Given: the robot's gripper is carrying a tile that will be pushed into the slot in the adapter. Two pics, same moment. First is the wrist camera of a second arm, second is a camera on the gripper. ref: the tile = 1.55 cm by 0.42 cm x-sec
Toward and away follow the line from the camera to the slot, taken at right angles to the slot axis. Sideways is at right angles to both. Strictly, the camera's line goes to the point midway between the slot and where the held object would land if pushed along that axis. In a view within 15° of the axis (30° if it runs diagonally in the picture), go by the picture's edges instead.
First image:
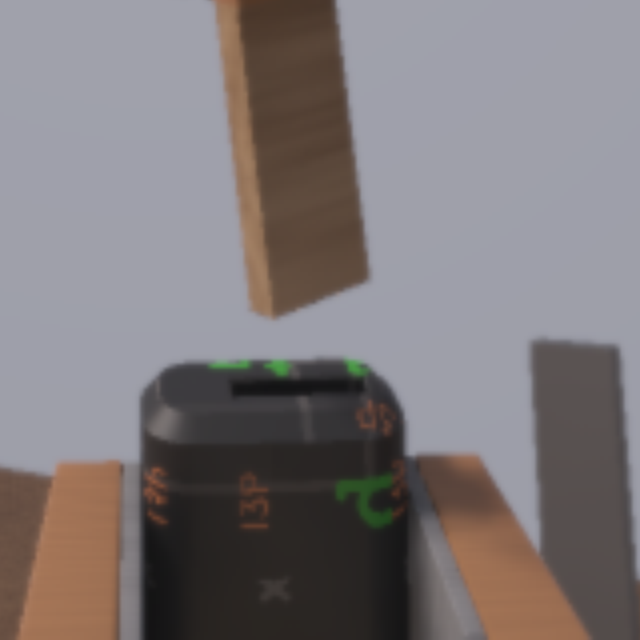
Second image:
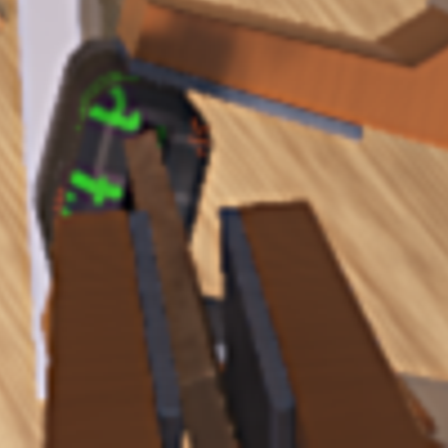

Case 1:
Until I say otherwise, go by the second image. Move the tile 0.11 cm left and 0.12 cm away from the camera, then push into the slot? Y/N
No. Swing the tile's tail end 5 degrees right and 3 degrees toward the camera, pivoting on its tip. Twist it 34 degrees clockwise, as seen from its tail end. Then make that move, and slide it straight in.
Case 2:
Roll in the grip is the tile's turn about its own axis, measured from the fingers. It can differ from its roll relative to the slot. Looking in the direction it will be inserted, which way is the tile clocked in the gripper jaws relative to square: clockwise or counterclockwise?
Counterclockwise
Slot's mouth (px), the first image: [299, 385]
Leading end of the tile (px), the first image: [311, 296]
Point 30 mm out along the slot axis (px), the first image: [294, 125]
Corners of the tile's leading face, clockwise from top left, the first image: [250, 312], [346, 274], [370, 281], [273, 320]
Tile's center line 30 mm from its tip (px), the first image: [280, 40]
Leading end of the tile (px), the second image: [156, 193]
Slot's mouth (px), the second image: [143, 186]
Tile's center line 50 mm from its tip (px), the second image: [200, 379]
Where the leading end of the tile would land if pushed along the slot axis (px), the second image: [146, 173]
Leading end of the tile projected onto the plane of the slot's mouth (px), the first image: [313, 384]
